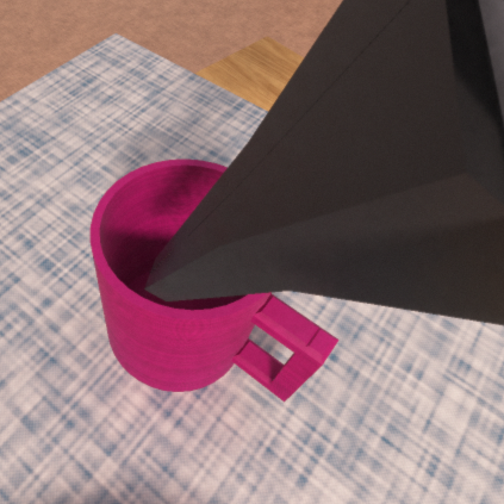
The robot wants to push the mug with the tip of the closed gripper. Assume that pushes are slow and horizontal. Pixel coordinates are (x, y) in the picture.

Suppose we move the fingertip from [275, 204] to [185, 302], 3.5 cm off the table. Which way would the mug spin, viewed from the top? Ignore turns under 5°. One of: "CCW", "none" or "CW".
none
